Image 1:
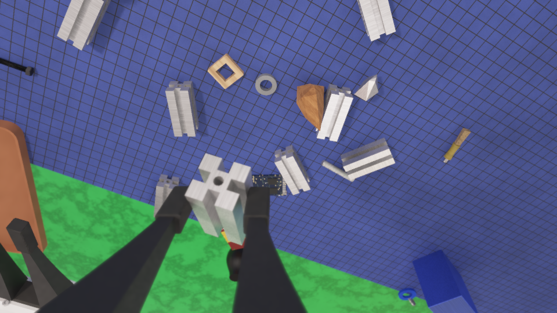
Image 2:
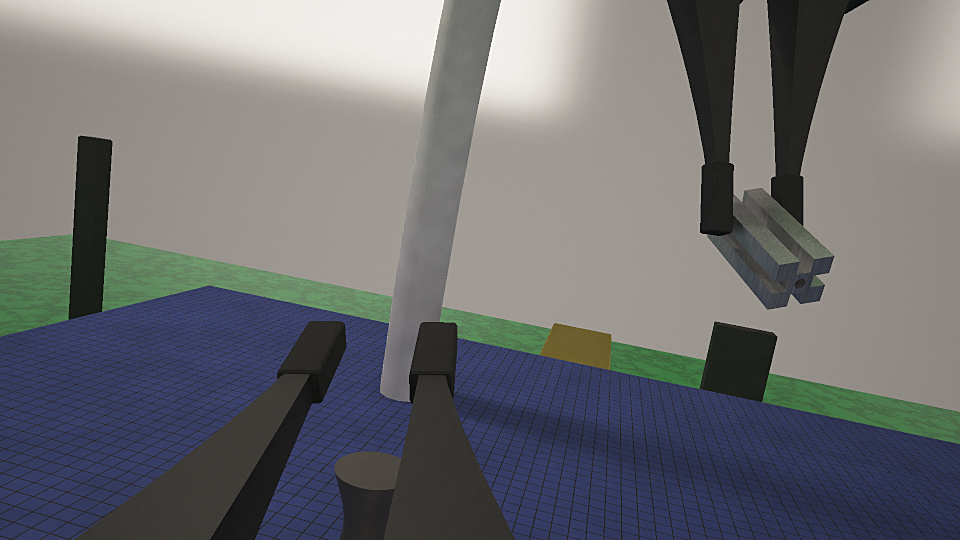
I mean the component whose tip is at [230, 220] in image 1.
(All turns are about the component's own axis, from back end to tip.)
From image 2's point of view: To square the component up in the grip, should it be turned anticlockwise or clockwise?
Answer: clockwise
